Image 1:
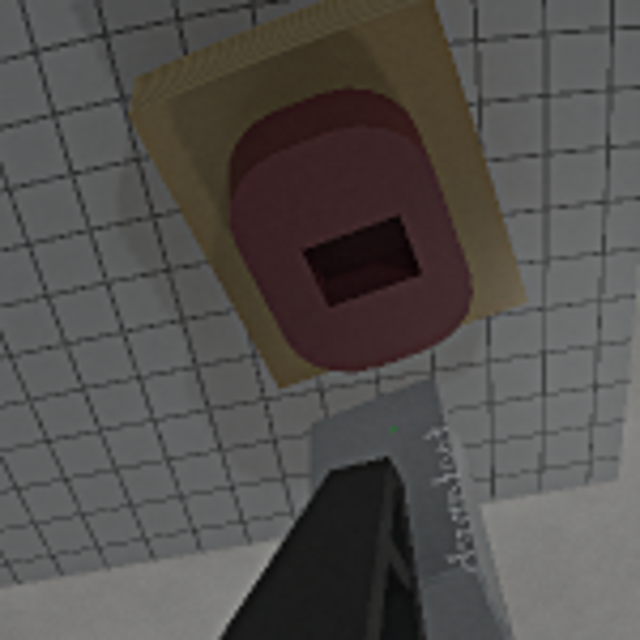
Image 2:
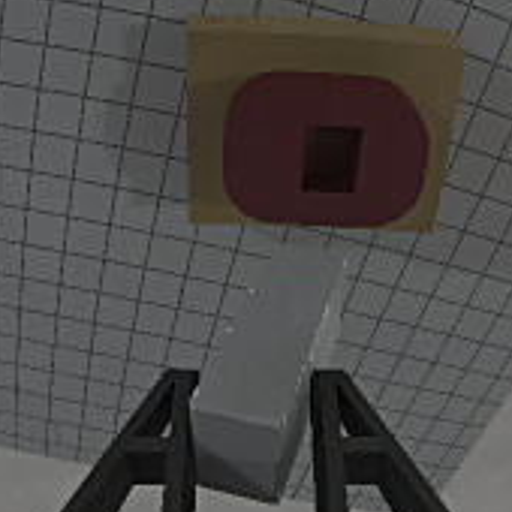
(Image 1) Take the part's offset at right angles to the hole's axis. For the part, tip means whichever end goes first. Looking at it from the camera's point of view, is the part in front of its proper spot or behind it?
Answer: front
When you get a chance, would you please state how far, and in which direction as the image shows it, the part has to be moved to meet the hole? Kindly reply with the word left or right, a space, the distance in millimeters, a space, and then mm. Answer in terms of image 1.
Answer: right 1.6 mm
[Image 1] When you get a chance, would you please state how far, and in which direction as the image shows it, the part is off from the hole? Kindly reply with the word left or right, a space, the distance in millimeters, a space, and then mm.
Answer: left 1.6 mm
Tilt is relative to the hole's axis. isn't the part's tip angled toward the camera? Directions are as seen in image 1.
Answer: no
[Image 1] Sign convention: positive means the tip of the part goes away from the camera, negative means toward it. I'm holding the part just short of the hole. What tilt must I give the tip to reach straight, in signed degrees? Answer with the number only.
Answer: -17
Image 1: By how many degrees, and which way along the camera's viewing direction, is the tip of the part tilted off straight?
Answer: 17° away from the camera
